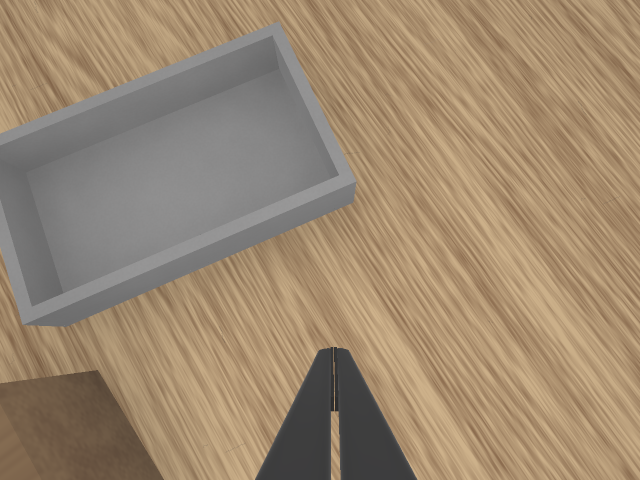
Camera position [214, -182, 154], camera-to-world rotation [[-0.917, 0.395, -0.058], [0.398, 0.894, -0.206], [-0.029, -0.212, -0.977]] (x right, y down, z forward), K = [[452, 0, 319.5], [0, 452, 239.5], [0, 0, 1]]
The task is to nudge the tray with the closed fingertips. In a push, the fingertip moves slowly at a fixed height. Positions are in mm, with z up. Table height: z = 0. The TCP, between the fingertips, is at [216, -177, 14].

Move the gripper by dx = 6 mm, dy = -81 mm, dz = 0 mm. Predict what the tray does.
It slides, and turns counterclockwise by about 25° (seen from above).

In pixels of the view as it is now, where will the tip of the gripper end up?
[219, 130]
